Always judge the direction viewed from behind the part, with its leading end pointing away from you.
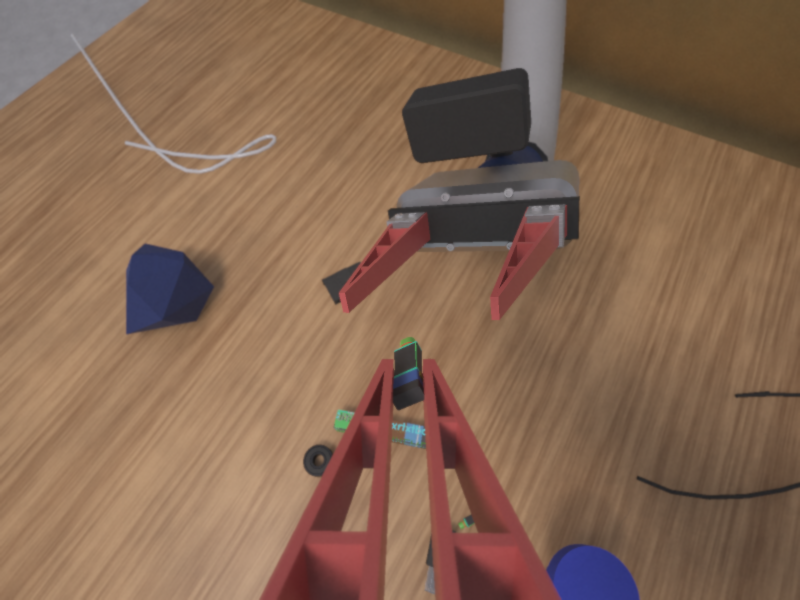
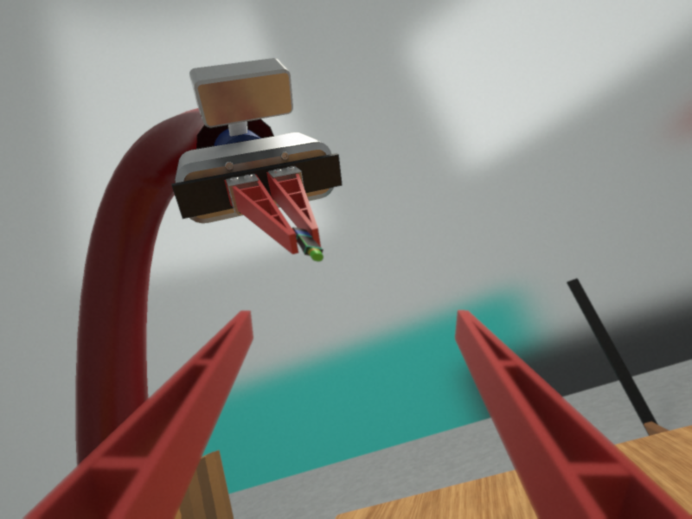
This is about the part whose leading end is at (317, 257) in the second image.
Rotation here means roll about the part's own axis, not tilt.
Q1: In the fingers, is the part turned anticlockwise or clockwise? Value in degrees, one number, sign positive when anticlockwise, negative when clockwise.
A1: 26

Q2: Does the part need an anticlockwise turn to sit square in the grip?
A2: no
